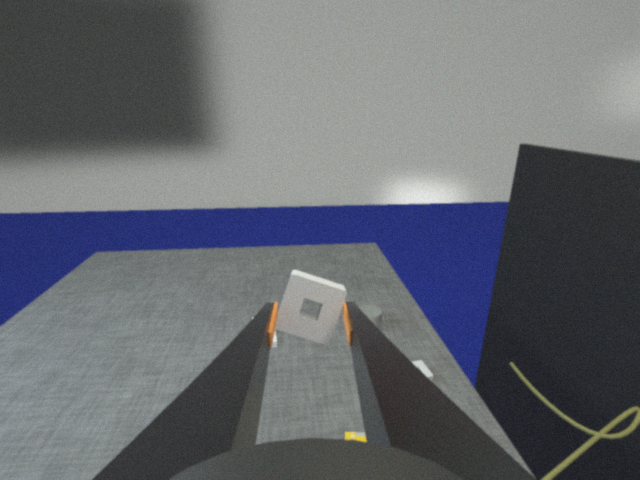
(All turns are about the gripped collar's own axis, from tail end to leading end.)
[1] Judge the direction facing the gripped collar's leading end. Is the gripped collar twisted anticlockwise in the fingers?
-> yes
